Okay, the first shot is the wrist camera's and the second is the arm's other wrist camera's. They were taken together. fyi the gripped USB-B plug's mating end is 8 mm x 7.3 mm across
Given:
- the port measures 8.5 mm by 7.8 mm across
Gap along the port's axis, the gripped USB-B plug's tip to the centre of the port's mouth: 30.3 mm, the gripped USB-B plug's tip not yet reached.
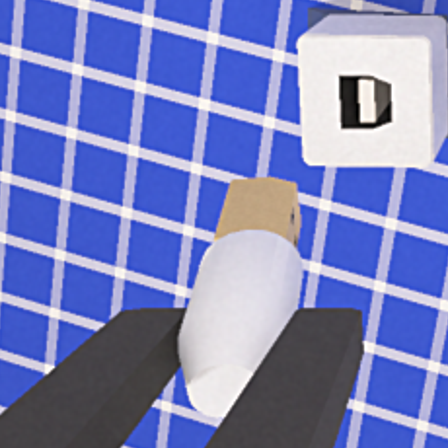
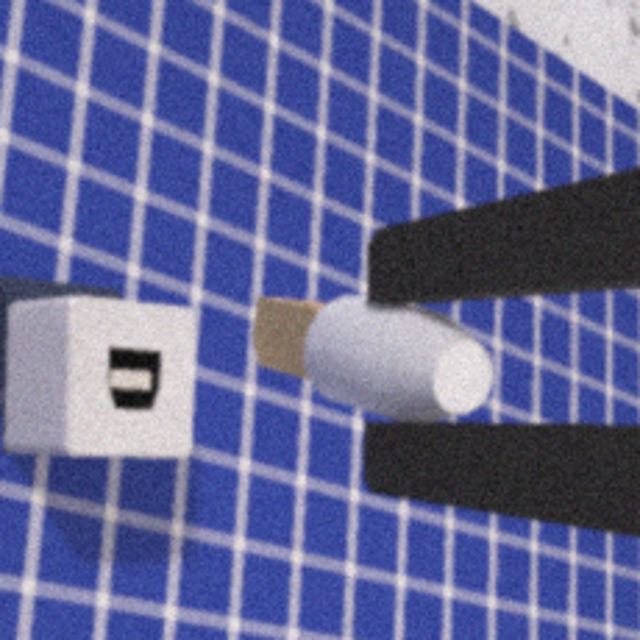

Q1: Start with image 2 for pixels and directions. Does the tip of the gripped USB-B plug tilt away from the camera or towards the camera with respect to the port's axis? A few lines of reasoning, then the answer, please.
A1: Tip at (283, 332)
30 mm back along its center line: (461, 377)
If it were straight, that would be at (516, 318)
The difference has a component of 46.3 px towards the camera
At about 6.95 px/mm, that's 46.3 / 6.95 = 6.7 mm
Its back end leans asin(6.7 / 30) = 13° that way, so its tip points away from the camera
So: Away
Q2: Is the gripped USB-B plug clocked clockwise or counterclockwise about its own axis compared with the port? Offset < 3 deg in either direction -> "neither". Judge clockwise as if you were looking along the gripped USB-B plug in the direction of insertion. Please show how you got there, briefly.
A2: Across its tip, its midline runs from (279, 366) to (288, 298)
Matched to the port, that would run from (278, 366) to (288, 299)
So it's rolled about 1° counterclockwise
So: neither
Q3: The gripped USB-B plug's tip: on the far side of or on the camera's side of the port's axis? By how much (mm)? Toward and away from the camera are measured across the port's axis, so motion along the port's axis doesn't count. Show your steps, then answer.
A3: Image 2: tip at (283, 332), port at (134, 379)
Image 1: tip at (267, 204), port at (365, 102)
Let g be the gap along the axis, d the offset away from image 2's camera, and s the offset downward in image 2
s ≈ -4.7 mm
In image 2 it looks 16.2 mm out along the axis: 0.61 g + 0.79 d + 0.02 s = 16.2
In image 1 it looks 16.5 mm out along the axis: 0.38 g - 0.66 d - 0.65 s = 16.5
Solving: g = 30.4 mm, d = -2.9 mm
So: 2.9 mm to the camera's side
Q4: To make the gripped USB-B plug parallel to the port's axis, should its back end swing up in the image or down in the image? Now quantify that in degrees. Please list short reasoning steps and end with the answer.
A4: Tip at (283, 332)
30 mm back along its center line: (461, 377)
If it were straight, that would be at (516, 318)
The difference has a component of 55.9 px down in the image
At about 11.23 px/mm, that's 55.9 / 11.23 = 5.0 mm
Its back end leans asin(5.0 / 30) = 10° that way, so its tip points up in the image
So: 10 deg up
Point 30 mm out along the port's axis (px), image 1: (303, 177)
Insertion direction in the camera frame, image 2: [-0.63, -0.02, 0.77]
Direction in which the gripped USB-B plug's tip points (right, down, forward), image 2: [-0.44, -0.20, 0.87]
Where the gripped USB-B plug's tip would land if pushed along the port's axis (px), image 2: (114, 342)
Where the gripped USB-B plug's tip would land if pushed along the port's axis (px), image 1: (337, 123)
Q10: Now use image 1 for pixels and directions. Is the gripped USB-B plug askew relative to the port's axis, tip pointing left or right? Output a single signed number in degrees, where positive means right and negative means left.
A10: -11
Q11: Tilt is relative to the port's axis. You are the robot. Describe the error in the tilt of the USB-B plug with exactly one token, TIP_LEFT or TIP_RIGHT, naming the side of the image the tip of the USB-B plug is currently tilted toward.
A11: TIP_LEFT
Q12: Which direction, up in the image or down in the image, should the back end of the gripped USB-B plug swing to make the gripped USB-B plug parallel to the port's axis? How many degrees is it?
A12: 12 deg up
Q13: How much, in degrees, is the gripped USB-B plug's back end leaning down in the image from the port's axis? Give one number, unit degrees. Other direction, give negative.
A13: 12
